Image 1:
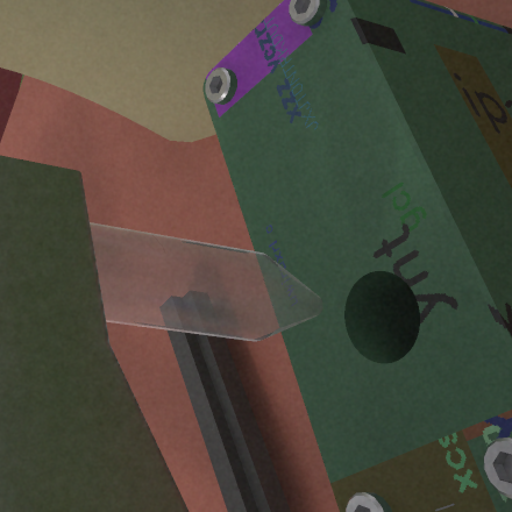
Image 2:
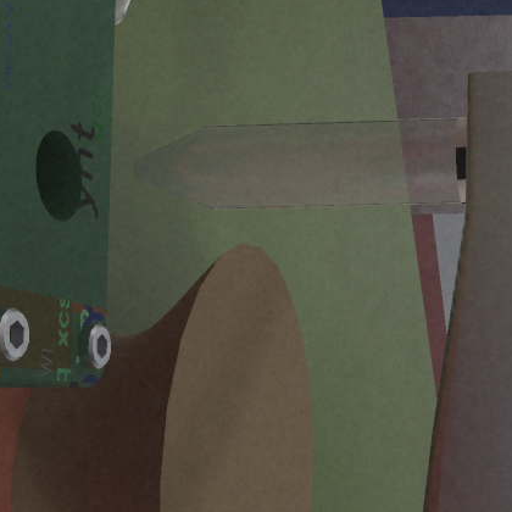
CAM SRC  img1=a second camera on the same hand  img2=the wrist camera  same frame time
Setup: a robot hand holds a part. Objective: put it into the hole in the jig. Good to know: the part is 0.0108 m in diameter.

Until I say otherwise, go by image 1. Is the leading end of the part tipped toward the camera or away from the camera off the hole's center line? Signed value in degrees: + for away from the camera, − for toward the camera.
-1
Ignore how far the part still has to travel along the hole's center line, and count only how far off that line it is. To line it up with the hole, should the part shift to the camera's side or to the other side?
the camera's side
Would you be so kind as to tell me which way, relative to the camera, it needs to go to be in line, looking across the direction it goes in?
Toward the camera
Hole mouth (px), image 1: (380, 316)
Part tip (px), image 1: (314, 305)
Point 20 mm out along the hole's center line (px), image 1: (260, 298)
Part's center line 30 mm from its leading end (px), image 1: (115, 274)
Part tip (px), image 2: (138, 169)
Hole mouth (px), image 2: (59, 176)
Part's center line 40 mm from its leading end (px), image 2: (445, 161)
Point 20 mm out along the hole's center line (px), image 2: (211, 173)
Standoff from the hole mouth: 10.6 mm
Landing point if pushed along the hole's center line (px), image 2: (57, 171)
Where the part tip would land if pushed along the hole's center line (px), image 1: (376, 314)
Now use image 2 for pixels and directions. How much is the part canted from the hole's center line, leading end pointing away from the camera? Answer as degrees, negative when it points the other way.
0
